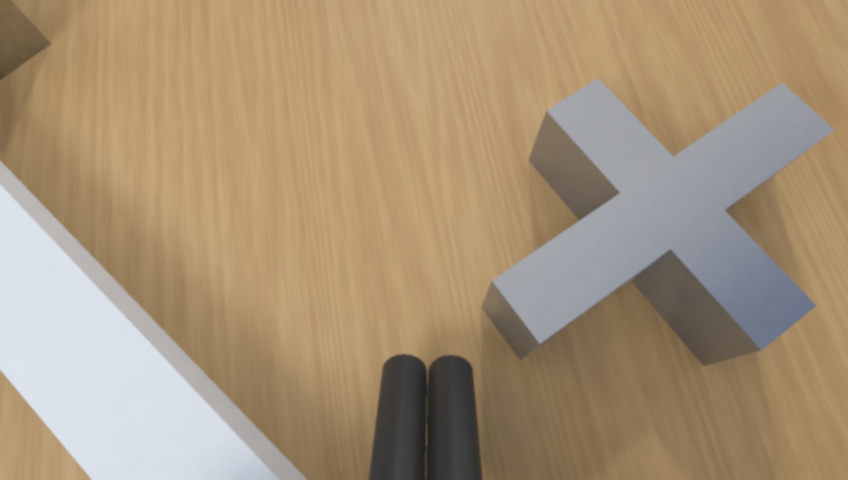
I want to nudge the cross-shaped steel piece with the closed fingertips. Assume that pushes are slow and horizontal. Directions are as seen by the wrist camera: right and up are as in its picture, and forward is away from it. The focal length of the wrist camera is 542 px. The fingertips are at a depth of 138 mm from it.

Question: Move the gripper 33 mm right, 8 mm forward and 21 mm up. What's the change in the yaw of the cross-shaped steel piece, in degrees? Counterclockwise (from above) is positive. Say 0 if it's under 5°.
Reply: 0

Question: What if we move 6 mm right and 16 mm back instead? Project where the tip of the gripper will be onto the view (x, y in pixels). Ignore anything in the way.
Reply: [452, 395]

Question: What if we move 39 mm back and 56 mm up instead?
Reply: [428, 124]

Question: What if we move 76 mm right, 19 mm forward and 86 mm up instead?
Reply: [688, 65]
